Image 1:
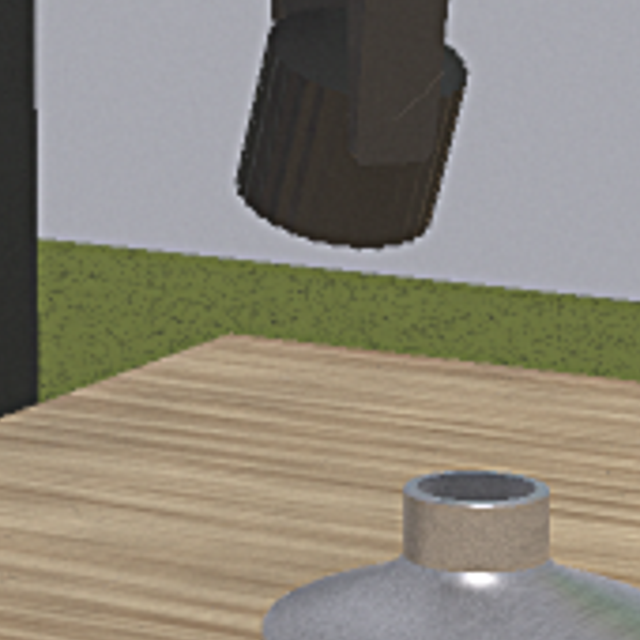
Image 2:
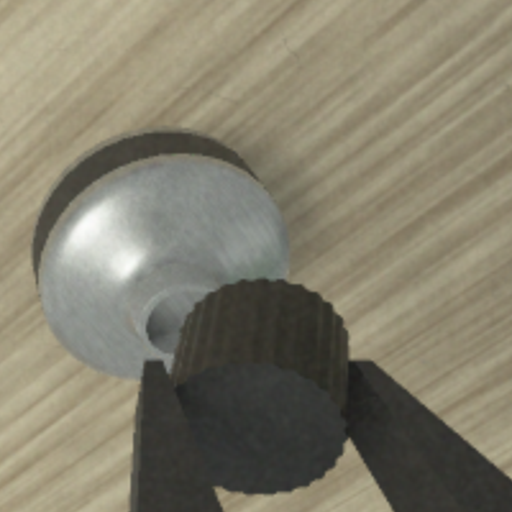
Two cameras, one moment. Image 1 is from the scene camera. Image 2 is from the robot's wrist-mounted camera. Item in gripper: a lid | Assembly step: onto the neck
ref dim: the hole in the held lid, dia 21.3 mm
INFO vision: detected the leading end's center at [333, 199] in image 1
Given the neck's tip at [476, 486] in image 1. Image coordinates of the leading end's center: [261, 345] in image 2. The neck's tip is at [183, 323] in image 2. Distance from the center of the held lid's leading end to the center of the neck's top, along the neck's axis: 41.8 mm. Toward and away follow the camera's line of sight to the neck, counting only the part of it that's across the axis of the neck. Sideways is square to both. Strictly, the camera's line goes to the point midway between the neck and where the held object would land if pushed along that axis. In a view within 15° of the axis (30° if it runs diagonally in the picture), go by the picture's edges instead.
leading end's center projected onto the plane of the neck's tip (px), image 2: [200, 237]
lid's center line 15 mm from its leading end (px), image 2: [253, 401]
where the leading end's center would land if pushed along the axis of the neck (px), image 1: [332, 495]
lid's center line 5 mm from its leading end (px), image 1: [340, 167]
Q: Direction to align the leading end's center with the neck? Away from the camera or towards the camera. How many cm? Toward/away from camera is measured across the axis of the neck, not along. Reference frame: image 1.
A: 0.64 cm away
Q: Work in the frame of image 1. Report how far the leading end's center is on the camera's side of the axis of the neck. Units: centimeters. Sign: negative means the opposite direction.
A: 0.64
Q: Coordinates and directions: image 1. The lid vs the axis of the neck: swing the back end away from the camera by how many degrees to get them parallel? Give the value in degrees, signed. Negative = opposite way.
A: 17
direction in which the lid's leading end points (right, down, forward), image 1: [-0.12, 0.86, 0.50]
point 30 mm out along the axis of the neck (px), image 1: [478, 276]
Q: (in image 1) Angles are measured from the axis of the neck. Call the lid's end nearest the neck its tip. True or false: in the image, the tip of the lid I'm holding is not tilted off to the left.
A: False
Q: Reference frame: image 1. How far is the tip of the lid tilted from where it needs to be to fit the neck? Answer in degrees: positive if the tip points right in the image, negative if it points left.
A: -12°
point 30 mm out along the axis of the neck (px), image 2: [219, 403]
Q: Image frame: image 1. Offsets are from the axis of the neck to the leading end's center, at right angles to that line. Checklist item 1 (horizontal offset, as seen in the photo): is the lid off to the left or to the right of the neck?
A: Left
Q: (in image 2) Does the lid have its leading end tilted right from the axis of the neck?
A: yes
